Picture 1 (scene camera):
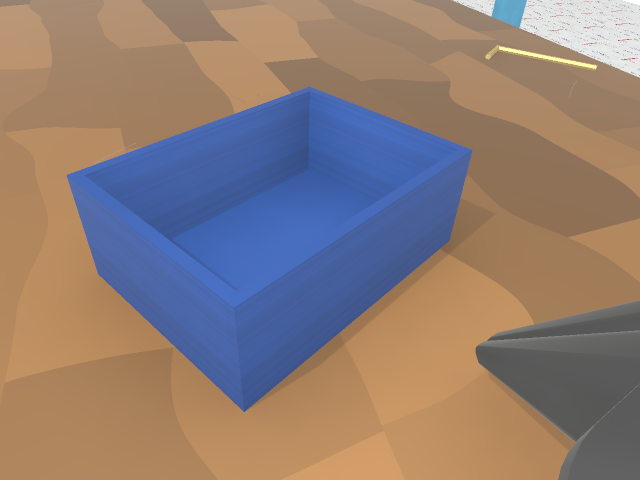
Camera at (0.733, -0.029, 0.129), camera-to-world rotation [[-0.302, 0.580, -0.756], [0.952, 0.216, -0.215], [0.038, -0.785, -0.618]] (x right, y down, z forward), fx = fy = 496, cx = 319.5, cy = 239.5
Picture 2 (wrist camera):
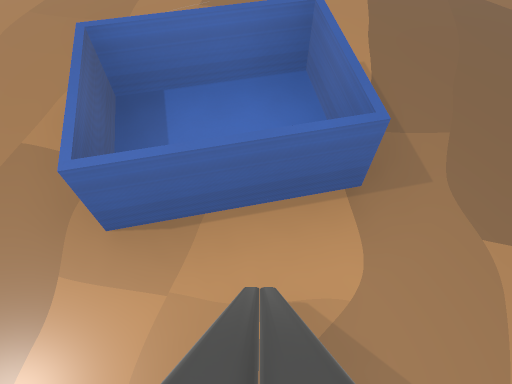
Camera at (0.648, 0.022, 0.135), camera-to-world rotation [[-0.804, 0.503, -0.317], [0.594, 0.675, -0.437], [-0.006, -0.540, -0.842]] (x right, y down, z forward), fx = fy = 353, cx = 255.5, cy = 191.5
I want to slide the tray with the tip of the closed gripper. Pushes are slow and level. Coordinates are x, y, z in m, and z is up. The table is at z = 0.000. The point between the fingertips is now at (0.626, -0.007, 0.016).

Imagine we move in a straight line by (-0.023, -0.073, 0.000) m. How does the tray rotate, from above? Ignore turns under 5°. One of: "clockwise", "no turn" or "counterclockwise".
clockwise
